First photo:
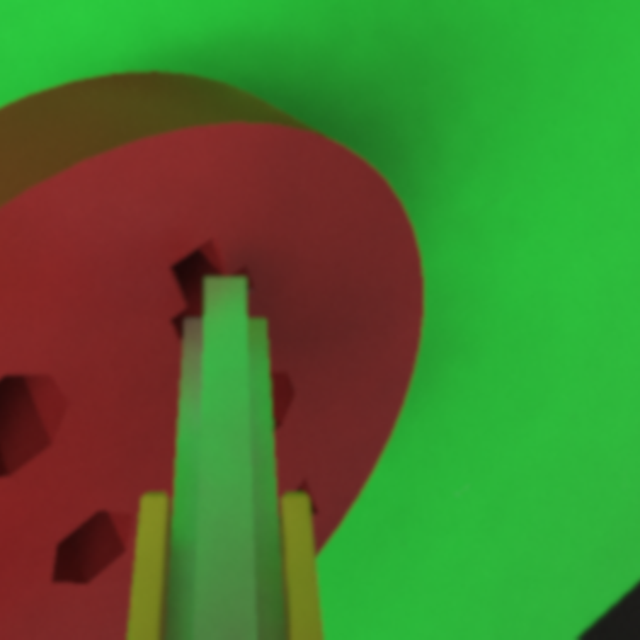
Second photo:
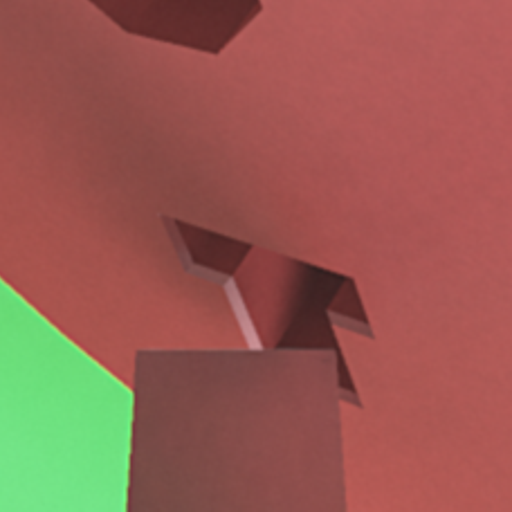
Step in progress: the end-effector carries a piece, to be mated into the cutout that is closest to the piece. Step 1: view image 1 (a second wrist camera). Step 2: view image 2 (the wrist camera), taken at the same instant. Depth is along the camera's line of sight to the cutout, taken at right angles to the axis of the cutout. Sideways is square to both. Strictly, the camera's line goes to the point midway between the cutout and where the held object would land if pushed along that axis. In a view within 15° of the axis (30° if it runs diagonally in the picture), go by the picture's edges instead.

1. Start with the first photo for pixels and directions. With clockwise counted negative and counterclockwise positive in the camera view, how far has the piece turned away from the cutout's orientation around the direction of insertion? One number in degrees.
-15°
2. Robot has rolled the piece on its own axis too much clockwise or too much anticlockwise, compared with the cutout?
clockwise
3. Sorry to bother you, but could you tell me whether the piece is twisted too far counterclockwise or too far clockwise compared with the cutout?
Clockwise
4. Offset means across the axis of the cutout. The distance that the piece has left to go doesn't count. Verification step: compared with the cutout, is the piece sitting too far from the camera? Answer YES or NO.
NO
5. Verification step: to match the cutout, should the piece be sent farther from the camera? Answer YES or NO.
YES
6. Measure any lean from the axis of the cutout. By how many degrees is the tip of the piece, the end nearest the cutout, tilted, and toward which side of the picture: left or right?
33° to the right
